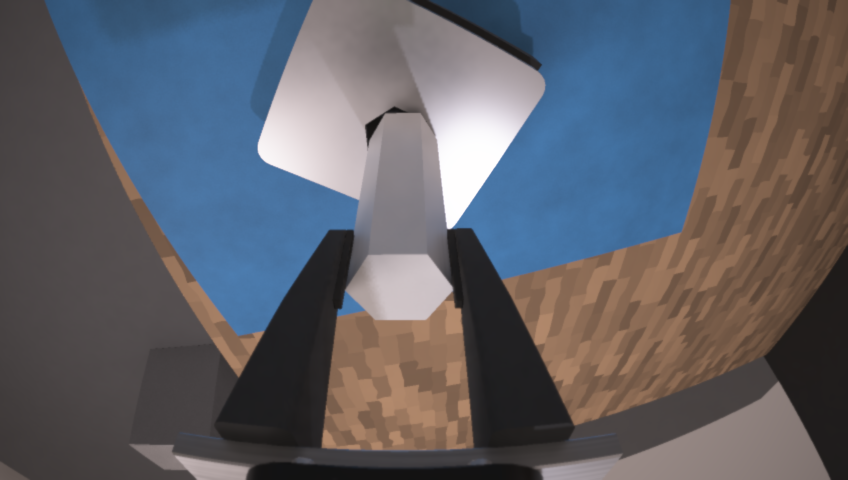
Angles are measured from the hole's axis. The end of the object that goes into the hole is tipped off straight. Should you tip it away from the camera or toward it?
away
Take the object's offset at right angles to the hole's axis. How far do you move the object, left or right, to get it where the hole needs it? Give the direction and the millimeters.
3.4 mm left
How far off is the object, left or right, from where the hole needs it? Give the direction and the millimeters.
3.4 mm right
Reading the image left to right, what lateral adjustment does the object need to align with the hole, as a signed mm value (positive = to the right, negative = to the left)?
-3.4 mm
